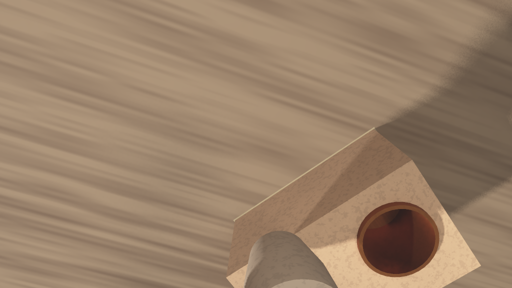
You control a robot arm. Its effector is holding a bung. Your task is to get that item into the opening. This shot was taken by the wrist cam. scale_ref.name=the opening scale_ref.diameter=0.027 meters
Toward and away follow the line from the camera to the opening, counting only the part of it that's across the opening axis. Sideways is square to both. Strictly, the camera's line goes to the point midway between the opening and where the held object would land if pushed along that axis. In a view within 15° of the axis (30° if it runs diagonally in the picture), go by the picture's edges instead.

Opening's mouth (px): (398, 242)
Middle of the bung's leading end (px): (278, 258)
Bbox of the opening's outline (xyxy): [362, 208, 435, 273]
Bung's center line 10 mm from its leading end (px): (282, 273)
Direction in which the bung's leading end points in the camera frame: [-0.08, -0.21, 0.97]
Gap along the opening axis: 10.6 mm
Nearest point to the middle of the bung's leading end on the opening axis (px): (409, 257)
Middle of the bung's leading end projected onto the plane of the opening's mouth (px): (277, 242)
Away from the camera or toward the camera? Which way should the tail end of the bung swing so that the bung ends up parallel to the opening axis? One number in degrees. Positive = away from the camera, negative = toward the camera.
+0.5
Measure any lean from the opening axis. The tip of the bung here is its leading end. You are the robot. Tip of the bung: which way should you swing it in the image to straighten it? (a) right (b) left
a
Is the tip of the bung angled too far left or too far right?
Too far left
